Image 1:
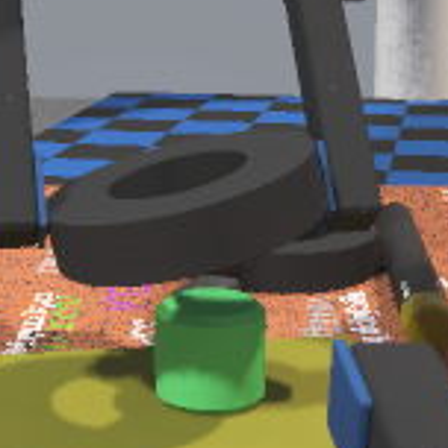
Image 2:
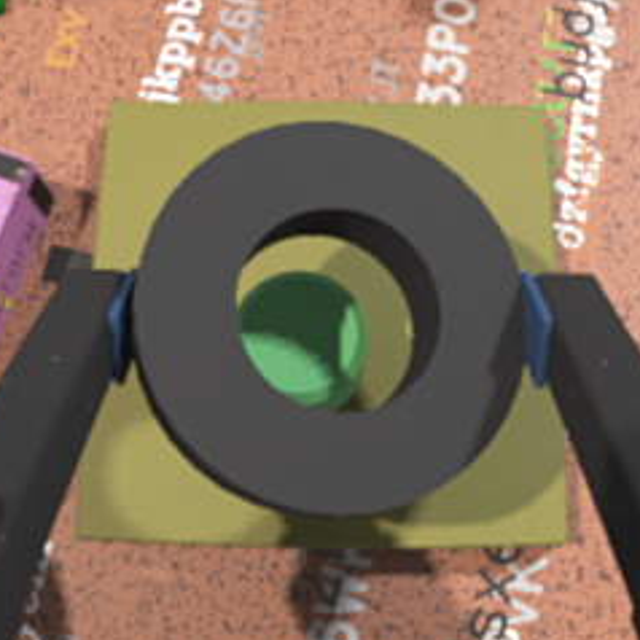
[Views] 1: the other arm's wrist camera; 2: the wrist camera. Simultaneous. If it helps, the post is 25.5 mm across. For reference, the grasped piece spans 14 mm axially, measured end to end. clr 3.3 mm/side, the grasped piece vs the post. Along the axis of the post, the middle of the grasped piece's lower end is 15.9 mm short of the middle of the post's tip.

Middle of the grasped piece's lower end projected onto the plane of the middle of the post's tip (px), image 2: [320, 348]
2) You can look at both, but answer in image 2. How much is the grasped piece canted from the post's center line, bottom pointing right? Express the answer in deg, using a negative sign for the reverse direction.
-14
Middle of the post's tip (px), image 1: [210, 301]
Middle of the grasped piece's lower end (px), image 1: [191, 232]
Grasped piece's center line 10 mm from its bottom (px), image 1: [180, 191]
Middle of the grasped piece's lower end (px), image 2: [319, 328]
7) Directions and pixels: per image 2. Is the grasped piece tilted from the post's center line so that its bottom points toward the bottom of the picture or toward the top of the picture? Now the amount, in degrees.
0 degrees
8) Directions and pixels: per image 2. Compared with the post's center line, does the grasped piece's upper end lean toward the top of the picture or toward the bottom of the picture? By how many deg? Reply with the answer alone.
0 degrees
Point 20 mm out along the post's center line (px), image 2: [294, 307]
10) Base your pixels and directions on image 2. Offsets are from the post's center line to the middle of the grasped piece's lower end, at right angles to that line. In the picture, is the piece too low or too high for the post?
It's too low in the picture.
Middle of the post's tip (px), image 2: [298, 334]
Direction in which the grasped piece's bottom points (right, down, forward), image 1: [0.25, 0.92, 0.32]
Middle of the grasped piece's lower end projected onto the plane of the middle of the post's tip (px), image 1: [191, 299]
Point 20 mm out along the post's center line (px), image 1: [211, 217]
